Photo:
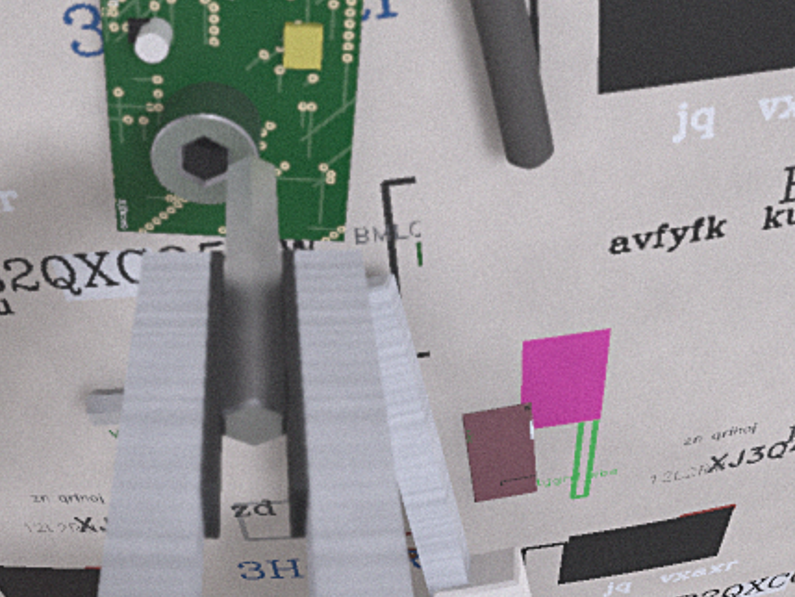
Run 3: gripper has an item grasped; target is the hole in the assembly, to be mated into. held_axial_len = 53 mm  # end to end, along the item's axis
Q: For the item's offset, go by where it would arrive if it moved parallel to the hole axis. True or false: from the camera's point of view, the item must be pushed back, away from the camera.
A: True
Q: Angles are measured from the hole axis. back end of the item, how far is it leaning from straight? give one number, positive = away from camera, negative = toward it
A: -2°
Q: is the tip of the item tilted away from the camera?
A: yes
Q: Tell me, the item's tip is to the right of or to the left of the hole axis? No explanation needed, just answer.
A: Right
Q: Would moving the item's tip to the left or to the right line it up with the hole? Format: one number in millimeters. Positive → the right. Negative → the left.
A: -8
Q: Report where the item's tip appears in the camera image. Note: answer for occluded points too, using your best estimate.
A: (251, 175)
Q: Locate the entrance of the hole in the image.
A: (204, 161)
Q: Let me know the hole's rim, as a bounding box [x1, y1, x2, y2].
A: [180, 140, 227, 182]
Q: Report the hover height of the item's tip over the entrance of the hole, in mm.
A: 9
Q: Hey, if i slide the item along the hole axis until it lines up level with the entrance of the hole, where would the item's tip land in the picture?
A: (254, 145)
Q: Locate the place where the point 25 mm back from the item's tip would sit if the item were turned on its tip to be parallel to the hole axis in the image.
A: (241, 278)
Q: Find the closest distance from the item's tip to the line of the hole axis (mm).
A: 9
